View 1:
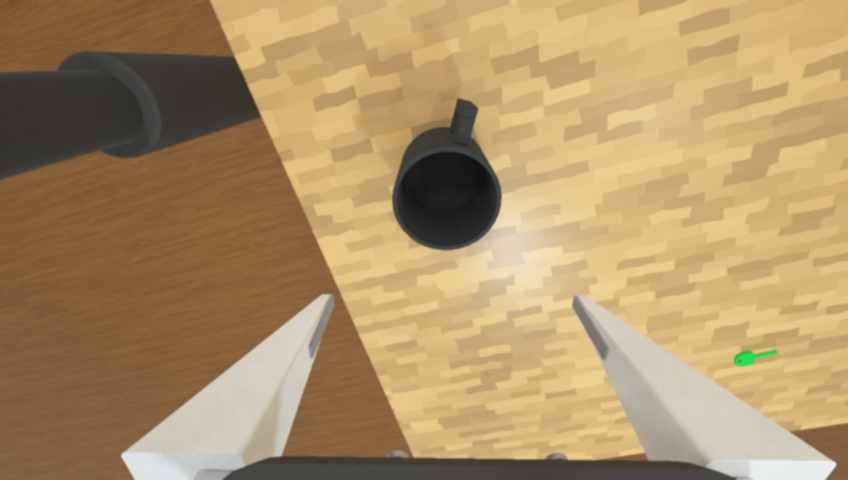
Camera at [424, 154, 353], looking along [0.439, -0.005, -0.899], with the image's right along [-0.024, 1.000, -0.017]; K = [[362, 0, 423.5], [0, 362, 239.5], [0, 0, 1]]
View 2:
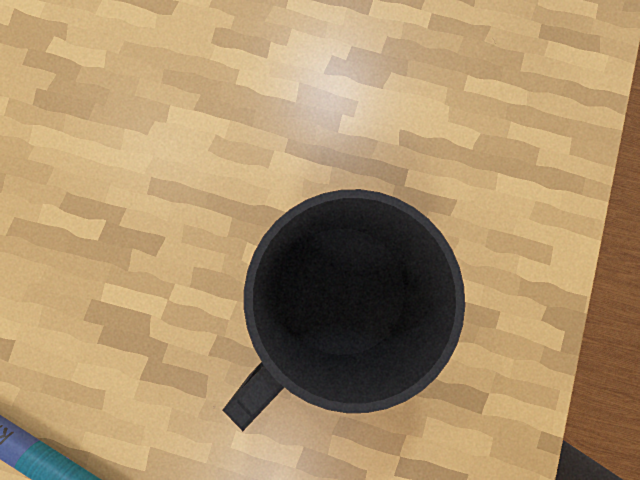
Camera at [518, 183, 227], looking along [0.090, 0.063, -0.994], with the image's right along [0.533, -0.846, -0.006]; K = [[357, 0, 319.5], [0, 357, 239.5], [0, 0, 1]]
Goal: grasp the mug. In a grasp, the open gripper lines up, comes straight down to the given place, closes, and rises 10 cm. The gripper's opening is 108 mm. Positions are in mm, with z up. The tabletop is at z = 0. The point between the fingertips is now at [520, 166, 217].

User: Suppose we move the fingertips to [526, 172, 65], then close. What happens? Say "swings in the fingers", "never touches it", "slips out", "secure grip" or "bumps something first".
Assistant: secure grip
